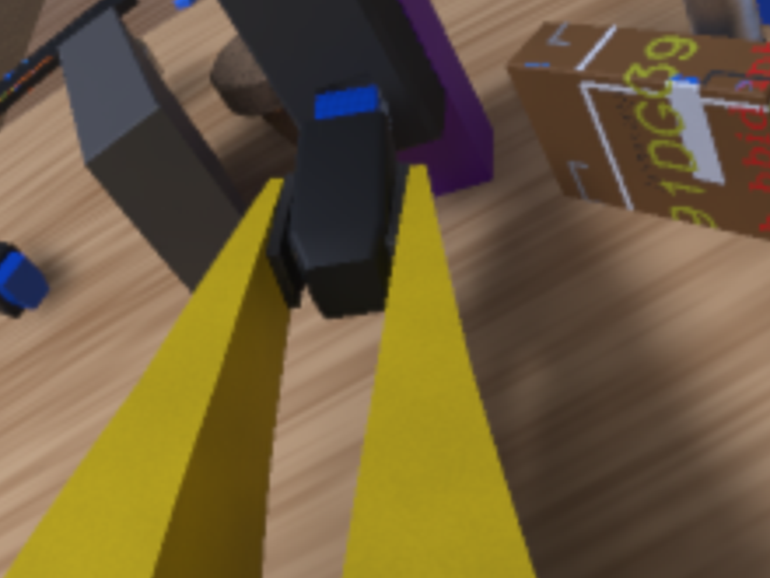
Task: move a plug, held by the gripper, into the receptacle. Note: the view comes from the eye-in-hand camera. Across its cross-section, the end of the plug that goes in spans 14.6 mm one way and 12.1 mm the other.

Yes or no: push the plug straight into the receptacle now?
No. Tilt the plug's back end 6.0 deg left, pivoting on its leading end. Turn it 15.2 deg counterclockwise, as seen from its back end. Shift the plug 1.1 mm towards the camera. Then guide it straight in.
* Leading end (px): (353, 117)
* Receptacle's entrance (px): (357, 108)
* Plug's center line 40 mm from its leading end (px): (348, 260)
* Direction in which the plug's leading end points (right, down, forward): [-0.15, -0.74, 0.66]
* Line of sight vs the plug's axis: 37.7 deg
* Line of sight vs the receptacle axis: 36.7 deg
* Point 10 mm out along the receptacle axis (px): (350, 138)
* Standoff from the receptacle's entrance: 1.9 mm
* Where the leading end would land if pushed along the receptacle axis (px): (354, 112)
